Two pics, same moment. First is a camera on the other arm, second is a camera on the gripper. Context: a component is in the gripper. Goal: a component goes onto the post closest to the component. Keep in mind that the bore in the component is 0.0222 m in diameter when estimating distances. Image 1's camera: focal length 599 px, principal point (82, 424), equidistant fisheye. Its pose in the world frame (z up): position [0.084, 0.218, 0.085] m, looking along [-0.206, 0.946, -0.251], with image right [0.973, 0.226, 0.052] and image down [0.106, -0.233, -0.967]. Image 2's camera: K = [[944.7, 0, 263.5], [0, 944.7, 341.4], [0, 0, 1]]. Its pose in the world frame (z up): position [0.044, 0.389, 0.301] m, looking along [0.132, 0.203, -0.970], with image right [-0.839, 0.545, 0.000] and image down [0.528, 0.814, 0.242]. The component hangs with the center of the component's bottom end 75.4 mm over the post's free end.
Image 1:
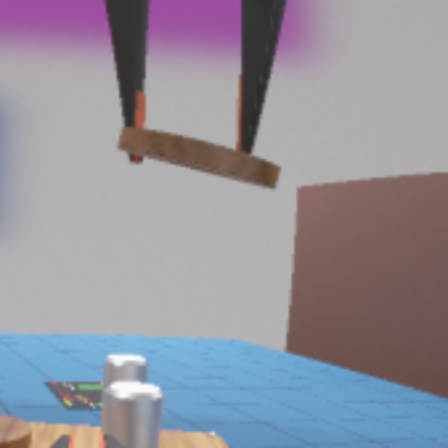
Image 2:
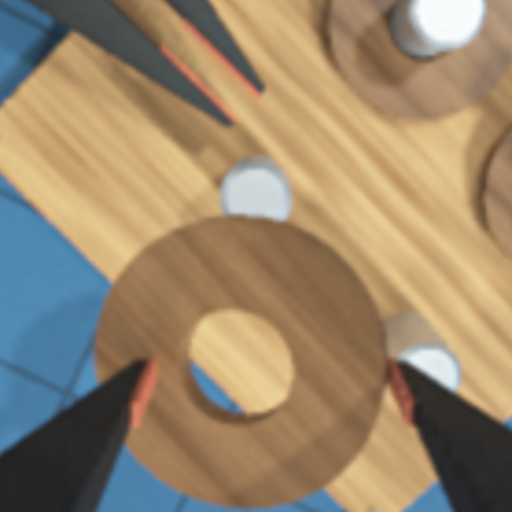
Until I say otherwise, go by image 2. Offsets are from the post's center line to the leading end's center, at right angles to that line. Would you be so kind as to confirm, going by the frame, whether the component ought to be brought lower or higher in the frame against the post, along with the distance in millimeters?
Higher, 23.7 mm
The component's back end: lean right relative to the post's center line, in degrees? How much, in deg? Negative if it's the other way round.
-13
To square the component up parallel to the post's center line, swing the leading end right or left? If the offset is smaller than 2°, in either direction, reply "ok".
Left
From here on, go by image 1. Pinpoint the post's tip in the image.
(134, 387)
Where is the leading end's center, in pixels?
(196, 167)
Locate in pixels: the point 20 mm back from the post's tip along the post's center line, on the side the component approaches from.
(139, 326)
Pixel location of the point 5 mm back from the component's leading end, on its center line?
(200, 154)
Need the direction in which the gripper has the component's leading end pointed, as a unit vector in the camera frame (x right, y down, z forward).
[-0.20, 0.89, 0.41]
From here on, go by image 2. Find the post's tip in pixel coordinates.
(256, 198)
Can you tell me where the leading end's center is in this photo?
(244, 358)
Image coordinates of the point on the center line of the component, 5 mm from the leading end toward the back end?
(237, 365)
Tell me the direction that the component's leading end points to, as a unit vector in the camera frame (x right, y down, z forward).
[0.23, -0.23, 0.95]
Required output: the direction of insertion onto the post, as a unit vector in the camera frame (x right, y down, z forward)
[0.00, -0.24, 0.97]
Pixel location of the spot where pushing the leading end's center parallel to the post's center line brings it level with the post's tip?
(250, 286)
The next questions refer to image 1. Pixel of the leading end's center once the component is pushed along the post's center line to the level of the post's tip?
(182, 382)
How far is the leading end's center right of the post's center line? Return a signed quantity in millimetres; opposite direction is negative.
15.9
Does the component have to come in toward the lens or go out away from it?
in
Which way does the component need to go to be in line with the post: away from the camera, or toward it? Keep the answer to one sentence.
It needs to go toward the camera.
